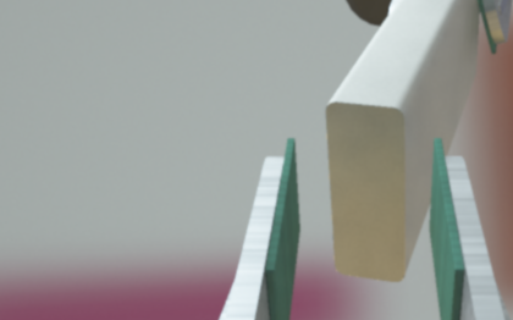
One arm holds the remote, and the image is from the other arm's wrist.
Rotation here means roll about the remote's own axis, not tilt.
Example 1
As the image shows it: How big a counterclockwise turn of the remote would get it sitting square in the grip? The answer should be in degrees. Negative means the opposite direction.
18

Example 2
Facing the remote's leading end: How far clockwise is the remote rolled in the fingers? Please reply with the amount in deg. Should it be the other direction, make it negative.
18

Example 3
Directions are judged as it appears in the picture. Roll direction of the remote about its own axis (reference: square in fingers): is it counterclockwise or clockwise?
Clockwise
